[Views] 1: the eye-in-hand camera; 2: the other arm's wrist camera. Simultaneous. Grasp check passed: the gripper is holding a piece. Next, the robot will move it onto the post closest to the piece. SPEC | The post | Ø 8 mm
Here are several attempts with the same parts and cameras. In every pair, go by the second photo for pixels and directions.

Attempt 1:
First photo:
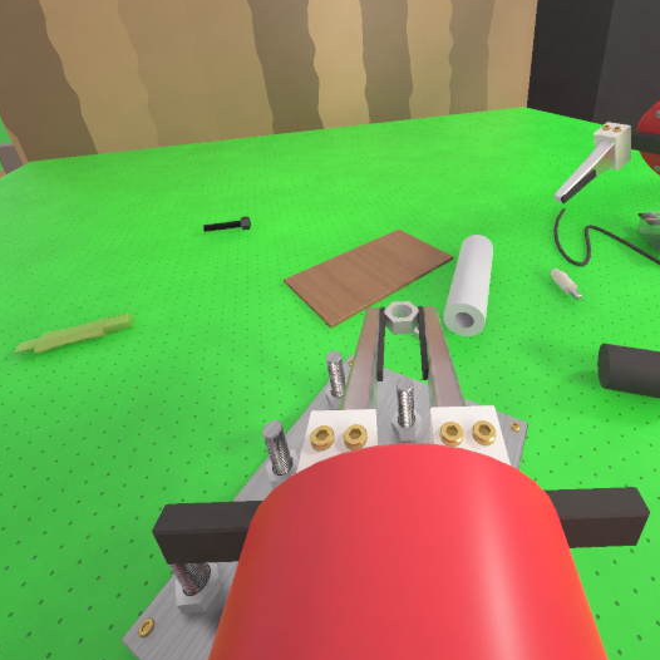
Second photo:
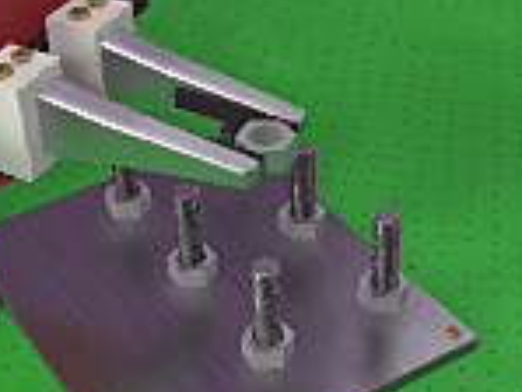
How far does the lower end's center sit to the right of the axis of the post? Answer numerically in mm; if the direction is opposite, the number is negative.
1.2

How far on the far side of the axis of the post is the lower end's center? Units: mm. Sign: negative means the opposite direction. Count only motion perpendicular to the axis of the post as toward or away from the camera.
-0.8
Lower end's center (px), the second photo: (266, 158)
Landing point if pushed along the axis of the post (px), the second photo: (270, 268)
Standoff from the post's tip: 34.0 mm

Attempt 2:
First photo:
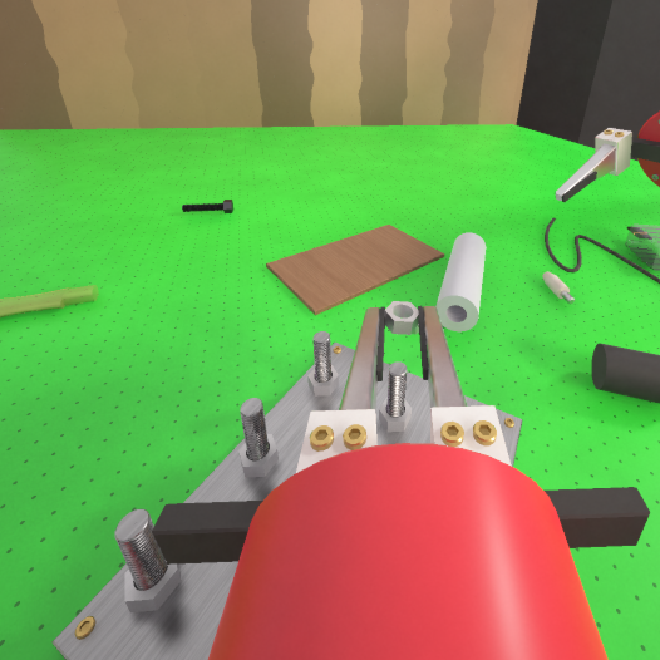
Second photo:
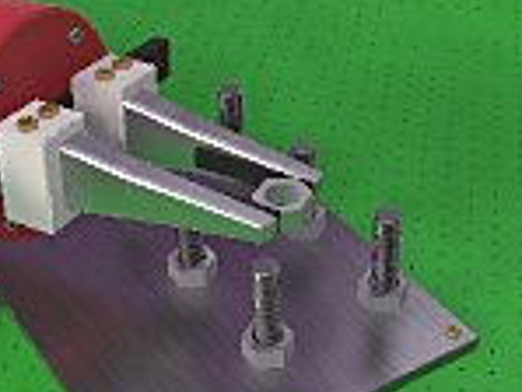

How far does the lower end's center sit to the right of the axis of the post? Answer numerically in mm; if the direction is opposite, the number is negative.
5.0

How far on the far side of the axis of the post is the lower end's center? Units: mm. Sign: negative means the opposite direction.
-3.2
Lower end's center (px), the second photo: (283, 215)
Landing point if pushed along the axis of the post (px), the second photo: (284, 273)
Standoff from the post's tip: 18.5 mm

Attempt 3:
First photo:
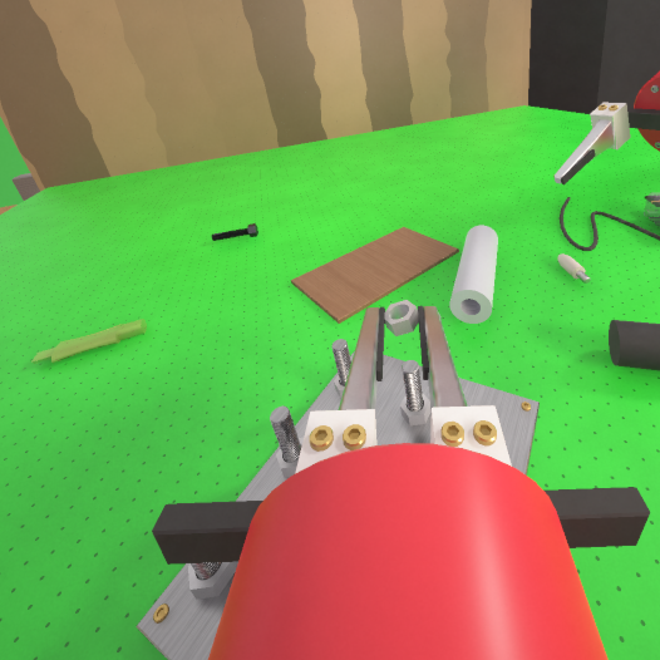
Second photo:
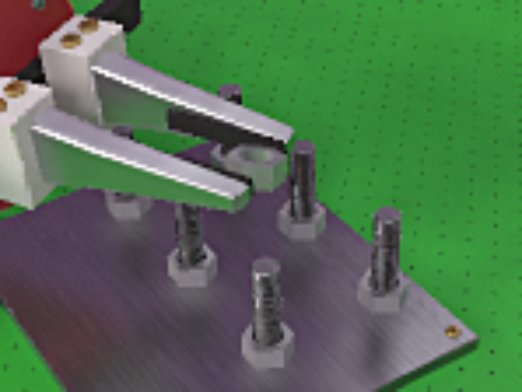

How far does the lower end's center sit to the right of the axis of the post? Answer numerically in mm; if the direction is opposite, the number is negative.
-1.8

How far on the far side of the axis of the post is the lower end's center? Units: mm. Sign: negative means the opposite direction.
1.3
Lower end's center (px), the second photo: (255, 180)
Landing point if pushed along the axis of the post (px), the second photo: (258, 263)
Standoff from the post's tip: 26.2 mm

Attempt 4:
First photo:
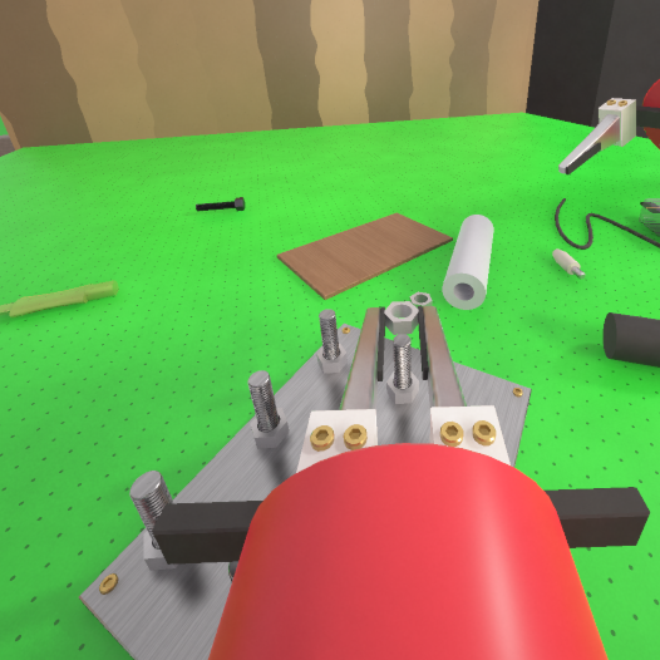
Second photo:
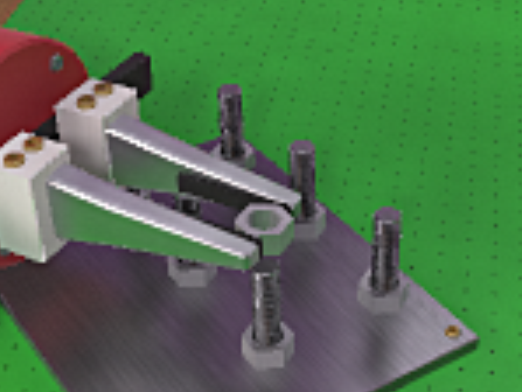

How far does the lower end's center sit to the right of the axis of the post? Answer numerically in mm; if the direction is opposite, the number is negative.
0.0

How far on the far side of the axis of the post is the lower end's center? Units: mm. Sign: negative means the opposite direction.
0.0
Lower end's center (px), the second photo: (264, 240)
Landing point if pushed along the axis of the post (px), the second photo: (265, 266)
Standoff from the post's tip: 8.3 mm

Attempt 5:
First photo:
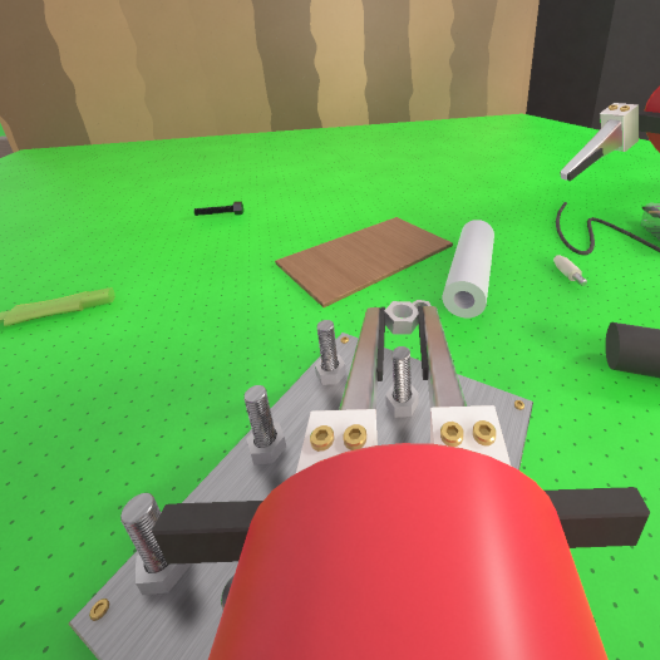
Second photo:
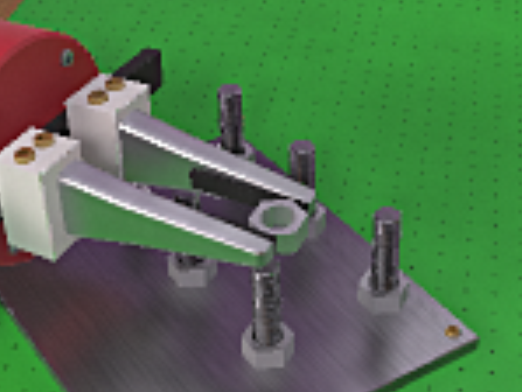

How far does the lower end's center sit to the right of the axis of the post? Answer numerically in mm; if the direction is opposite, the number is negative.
3.8

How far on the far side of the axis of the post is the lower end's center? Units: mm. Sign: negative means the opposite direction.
-2.2
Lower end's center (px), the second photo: (279, 237)
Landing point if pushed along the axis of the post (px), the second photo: (280, 271)
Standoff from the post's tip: 11.2 mm

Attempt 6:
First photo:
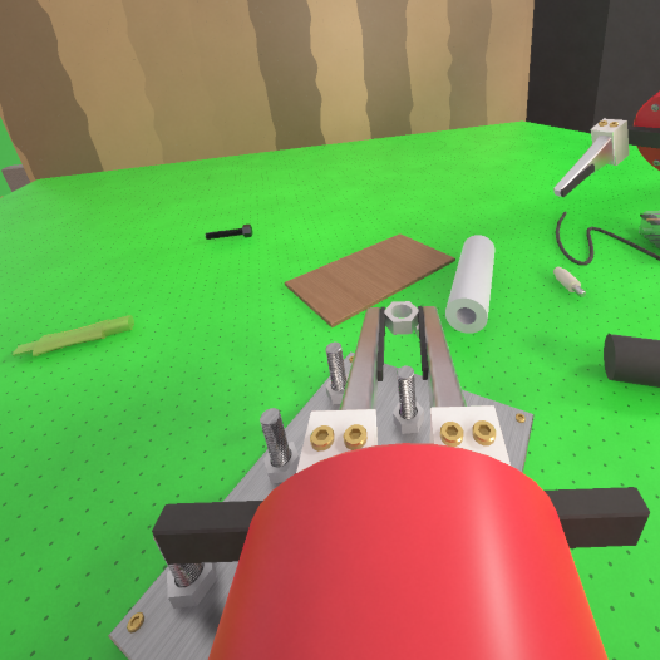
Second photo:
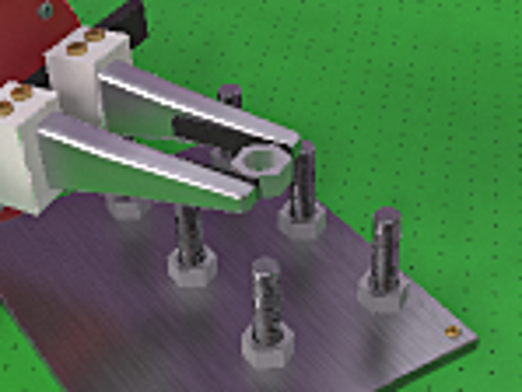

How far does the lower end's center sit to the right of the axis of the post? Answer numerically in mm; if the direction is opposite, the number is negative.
0.2

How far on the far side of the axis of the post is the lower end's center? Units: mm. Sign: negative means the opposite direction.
0.2
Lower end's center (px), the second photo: (263, 182)
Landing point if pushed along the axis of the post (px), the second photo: (266, 265)
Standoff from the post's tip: 26.3 mm
